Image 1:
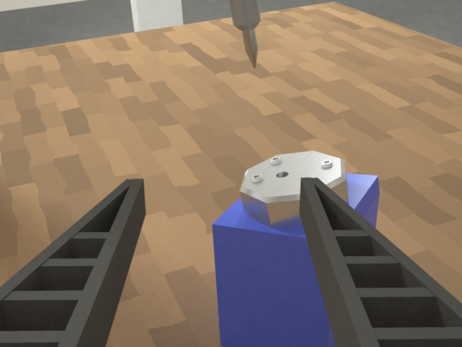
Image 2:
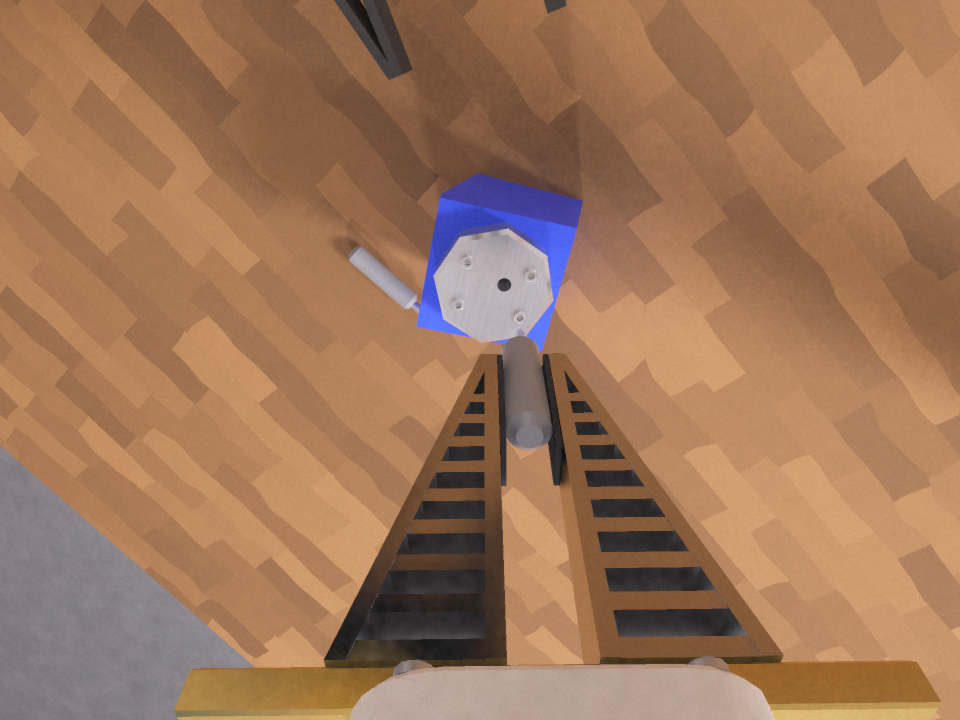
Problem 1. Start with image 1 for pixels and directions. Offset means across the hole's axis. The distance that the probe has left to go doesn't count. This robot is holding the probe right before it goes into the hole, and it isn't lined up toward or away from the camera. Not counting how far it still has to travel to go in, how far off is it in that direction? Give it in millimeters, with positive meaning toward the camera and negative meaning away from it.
+1 mm
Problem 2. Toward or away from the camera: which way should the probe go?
Away from the camera
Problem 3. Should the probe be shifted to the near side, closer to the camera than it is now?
No
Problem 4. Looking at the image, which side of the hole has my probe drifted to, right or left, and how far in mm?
Left, 3 mm
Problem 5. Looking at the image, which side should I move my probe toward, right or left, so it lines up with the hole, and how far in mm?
Right, 3 mm
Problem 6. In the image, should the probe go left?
No
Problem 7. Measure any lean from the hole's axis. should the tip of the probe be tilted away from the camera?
yes
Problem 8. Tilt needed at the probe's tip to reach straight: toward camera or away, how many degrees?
Away, 2.2°
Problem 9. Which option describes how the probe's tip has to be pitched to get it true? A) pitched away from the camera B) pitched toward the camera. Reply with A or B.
A
